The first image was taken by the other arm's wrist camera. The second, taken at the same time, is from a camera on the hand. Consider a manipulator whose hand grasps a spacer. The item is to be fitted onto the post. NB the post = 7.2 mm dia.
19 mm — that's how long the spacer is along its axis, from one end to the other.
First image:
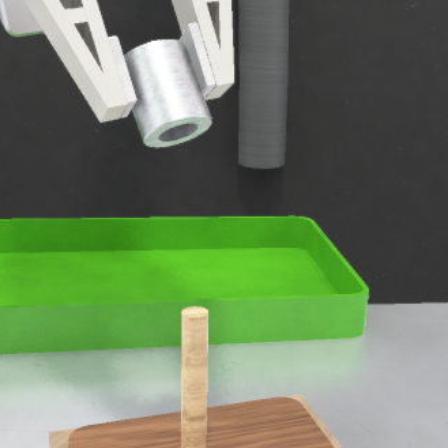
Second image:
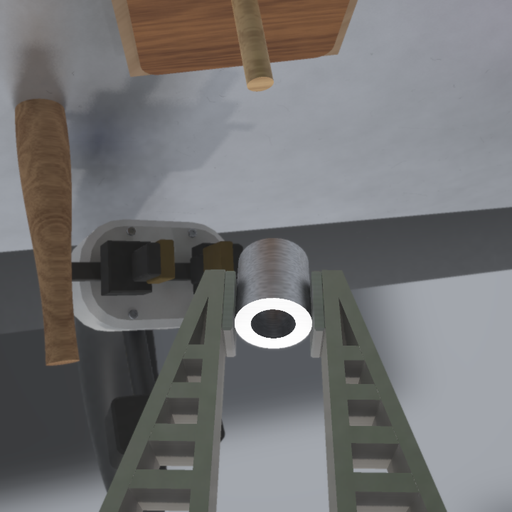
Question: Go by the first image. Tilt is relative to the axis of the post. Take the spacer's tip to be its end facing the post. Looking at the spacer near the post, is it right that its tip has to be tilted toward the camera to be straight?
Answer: No
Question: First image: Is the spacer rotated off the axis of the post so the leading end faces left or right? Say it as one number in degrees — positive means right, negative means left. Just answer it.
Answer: 19
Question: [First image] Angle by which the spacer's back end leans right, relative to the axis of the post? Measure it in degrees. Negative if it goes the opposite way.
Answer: -19
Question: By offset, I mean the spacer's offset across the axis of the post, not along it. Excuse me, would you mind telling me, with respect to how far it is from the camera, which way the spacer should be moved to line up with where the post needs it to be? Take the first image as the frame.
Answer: Farther from the camera
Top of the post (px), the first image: x=195, y=311
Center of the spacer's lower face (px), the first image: x=178, y=132
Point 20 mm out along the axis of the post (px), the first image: x=195, y=240
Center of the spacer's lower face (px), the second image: x=273, y=263
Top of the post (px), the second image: x=260, y=84
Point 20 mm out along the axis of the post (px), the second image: x=273, y=153
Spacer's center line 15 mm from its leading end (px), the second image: x=273, y=309
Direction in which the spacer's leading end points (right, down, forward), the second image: [0.02, -0.69, 0.73]
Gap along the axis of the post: 48.2 mm
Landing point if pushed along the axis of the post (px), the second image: x=241, y=89
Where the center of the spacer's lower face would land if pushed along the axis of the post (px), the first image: x=178, y=316
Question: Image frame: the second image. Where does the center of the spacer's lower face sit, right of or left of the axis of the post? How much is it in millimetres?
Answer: Left, 5.1 mm
